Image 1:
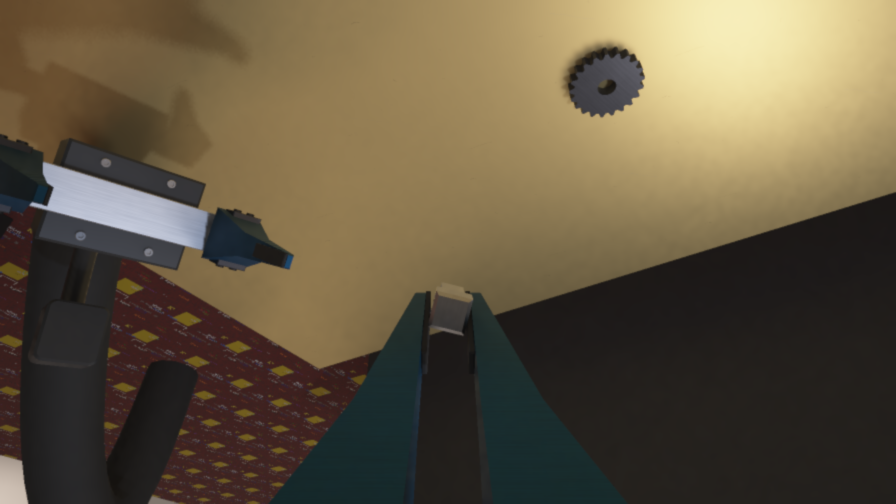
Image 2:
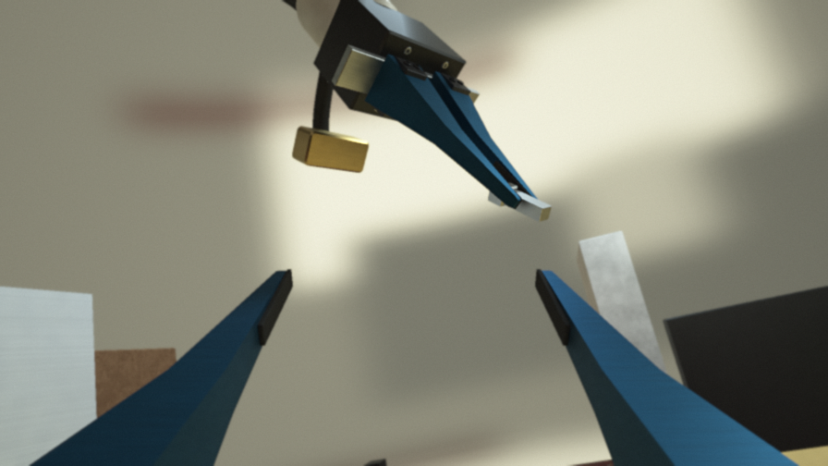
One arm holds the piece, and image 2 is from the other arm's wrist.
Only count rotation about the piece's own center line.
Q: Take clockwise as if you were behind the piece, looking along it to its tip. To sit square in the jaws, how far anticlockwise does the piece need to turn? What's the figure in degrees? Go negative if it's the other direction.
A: 14
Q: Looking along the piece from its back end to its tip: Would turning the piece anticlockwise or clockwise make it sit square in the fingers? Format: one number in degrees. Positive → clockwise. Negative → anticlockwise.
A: -14
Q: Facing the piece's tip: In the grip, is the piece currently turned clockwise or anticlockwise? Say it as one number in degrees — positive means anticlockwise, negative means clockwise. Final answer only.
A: 14
